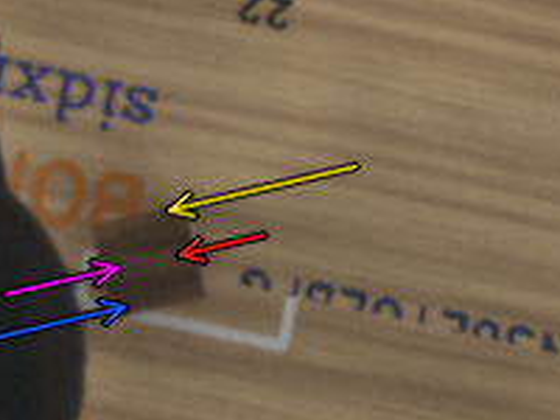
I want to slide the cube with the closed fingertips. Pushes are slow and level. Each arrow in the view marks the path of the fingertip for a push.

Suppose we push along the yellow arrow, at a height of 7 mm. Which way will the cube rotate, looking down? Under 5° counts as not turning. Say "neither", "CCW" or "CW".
CCW
